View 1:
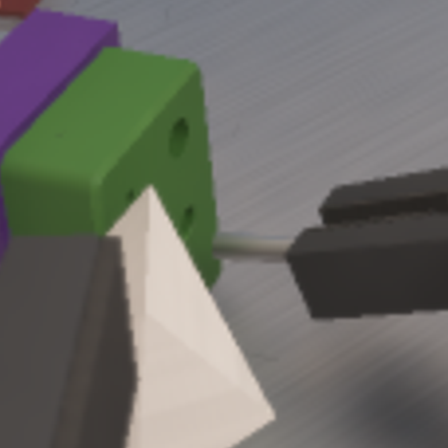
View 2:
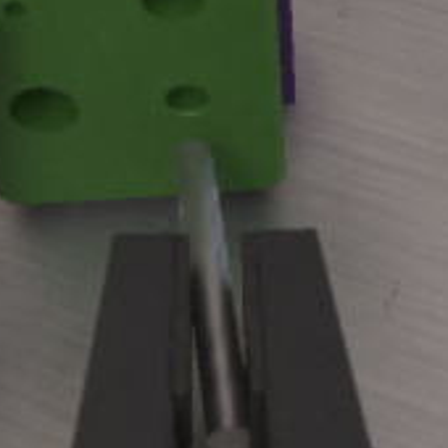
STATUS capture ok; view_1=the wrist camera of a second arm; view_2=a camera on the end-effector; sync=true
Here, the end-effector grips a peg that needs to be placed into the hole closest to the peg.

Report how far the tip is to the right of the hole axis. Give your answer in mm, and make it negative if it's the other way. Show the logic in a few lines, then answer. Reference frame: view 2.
Tip at (192, 154), hole at (187, 100)
Gap along the axis ≈ 5.0 mm
Pushed straight in, it lands at (191, 122)
Its miss has a component of 4.5 px to the right
Scale that way ≈ 8.2 px/mm
Offset = 4.5 / 8.2 = 0.5 mm
Answer: +0.5
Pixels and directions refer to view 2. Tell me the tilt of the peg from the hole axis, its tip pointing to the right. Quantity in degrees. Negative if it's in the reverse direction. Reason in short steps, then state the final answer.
Tip at (192, 154)
30 mm back along its center line: (219, 359)
If it were straight, that would be at (195, 376)
The difference has a component of 24.0 px to the right
At about 9.5 px/mm, that's 24.0 / 9.5 = 2.5 mm
Its rear end leans asin(2.5 / 30) = 5° that way, so its tip points to the left
Answer: -5
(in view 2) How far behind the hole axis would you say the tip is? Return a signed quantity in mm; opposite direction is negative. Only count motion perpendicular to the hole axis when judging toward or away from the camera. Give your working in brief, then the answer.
View 2: tip at (192, 154), hole at (187, 100)
View 1: tip at (217, 245), hole at (188, 221)
Let g be the gap along the axis, d the offset away from view 2's camera, and s the offset to the right in view 2
s ≈ 0.6 mm
In view 2 it looks 6.5 mm out along the axis: 0.76 g + 0.65 d = 6.5
In view 1 it looks 3.0 mm across the axis (down is positive): 0.81 d - 0.58 s = 3.0
Solving: g = 5.0 mm, d = 4.1 mm
Answer: +4.1
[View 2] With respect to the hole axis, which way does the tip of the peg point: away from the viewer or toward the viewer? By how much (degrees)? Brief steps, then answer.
If it were straight, the peg would be seen about 52° from end-on
It's seen about 46° from end-on
Its rear end leans 52 - 46 = 6° toward the viewer, so its tip points away from the viewer
Answer: Away, 6 degrees
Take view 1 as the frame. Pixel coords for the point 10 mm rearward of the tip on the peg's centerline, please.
(271, 249)
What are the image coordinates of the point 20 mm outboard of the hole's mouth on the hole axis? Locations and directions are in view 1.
(294, 243)
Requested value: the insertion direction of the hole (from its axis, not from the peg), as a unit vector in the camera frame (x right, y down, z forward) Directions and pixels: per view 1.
[-0.94, -0.16, 0.29]
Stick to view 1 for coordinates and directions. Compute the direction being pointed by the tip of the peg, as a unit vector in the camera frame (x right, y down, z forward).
[-0.96, -0.03, 0.27]
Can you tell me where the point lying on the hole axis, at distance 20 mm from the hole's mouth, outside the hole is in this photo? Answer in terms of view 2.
(188, 237)
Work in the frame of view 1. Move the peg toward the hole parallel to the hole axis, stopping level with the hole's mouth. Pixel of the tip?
(191, 240)
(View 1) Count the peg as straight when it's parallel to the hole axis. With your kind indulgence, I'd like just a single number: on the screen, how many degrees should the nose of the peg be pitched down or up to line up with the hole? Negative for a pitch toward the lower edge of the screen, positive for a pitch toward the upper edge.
+8°
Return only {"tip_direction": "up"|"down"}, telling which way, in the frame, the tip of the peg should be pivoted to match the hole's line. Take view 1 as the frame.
{"tip_direction": "up"}
